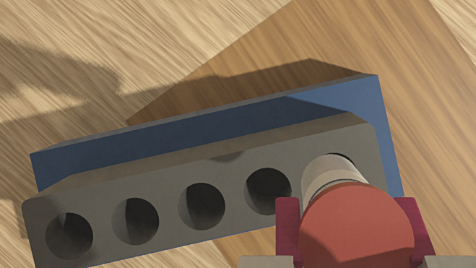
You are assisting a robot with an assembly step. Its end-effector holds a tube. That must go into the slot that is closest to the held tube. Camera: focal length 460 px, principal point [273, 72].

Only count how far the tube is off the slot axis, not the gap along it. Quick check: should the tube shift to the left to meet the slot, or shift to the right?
It should shift to the right.
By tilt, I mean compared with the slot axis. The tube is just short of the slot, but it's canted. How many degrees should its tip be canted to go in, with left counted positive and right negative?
+2°
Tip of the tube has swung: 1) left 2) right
2
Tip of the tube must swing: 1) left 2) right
1
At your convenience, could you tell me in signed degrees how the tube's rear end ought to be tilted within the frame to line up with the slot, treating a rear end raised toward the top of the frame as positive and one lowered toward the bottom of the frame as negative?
-3°
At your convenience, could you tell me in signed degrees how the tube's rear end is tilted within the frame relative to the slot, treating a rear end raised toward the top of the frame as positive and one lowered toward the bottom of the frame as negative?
+3°
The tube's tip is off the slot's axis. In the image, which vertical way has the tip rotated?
Down
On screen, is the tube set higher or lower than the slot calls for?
higher
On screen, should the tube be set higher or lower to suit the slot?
lower
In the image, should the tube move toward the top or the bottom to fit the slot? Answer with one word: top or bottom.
bottom
